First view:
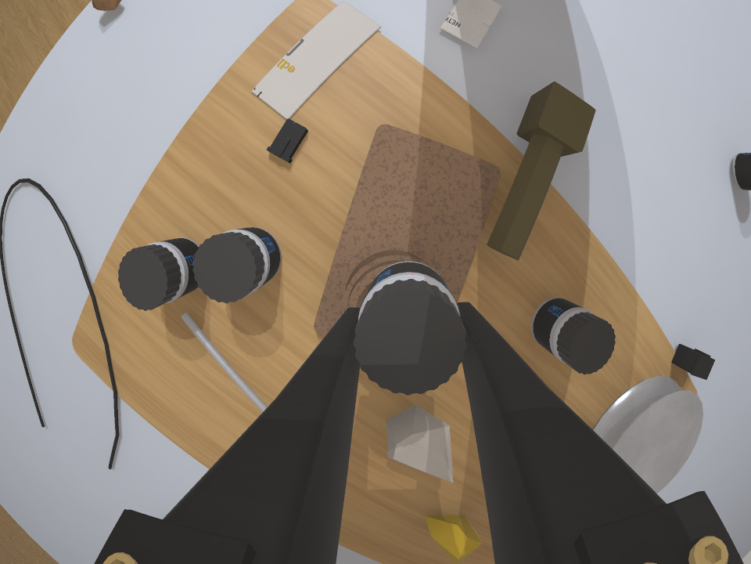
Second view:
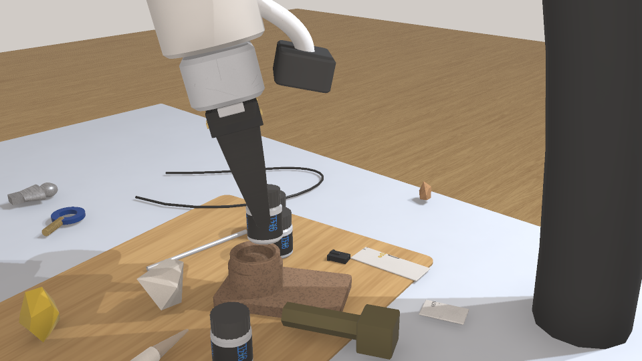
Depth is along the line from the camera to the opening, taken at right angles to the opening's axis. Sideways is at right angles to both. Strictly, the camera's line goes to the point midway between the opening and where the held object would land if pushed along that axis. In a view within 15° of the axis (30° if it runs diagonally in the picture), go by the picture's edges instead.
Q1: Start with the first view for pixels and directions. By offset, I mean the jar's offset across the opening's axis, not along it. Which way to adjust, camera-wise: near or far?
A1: Far.
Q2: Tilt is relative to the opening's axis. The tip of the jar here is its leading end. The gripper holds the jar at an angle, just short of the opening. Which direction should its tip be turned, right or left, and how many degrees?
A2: Left, 6.0 degrees
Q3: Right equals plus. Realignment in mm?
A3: -5.0 mm
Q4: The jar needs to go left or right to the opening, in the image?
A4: Left
